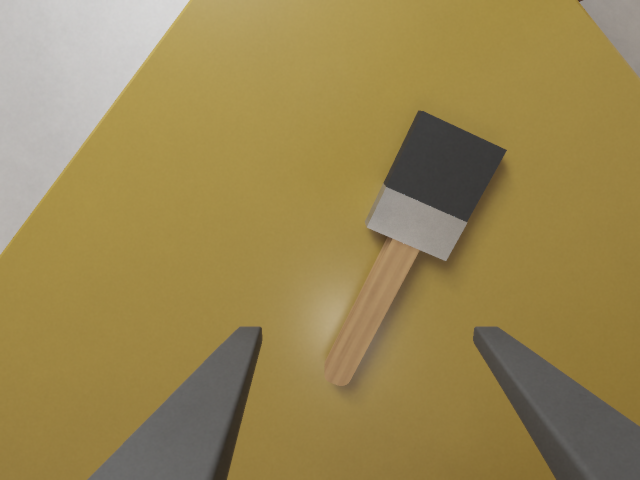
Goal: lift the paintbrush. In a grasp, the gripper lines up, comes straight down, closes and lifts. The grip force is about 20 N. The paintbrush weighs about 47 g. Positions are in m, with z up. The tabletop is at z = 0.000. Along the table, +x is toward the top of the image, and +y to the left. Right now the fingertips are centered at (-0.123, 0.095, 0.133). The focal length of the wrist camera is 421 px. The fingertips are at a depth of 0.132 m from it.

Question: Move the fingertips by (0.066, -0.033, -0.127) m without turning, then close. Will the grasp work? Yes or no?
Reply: No

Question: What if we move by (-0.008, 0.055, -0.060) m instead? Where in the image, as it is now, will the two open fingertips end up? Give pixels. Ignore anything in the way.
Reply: (162, 281) and (306, 281)

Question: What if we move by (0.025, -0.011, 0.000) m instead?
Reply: (297, 260) and (521, 260)

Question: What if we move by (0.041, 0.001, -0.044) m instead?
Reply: (271, 181) and (443, 180)

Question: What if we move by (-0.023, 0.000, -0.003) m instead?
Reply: (266, 389) and (462, 389)

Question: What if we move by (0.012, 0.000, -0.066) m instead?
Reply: (281, 236) and (427, 236)

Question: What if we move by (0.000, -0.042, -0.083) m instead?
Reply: (369, 249) and (501, 249)

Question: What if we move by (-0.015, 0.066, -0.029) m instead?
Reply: (106, 329) and (274, 329)

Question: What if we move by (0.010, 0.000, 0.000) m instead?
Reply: (260, 305) and (476, 305)
